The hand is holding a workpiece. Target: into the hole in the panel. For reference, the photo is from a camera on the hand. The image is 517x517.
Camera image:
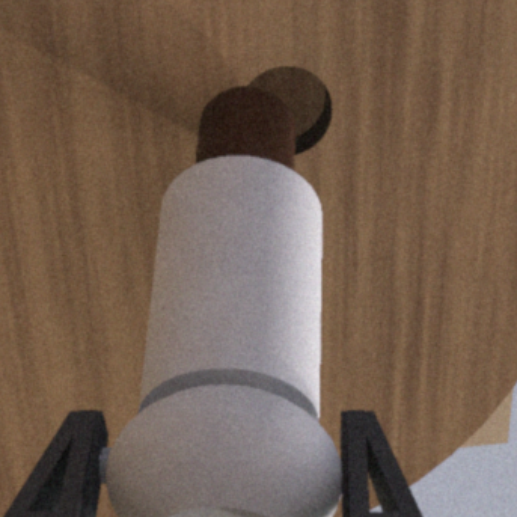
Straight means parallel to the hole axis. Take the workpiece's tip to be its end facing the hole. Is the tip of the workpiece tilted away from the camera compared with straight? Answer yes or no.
no

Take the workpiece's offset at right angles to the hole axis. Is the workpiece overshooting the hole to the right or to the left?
left

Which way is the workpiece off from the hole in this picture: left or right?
left

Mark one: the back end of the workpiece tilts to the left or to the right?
left
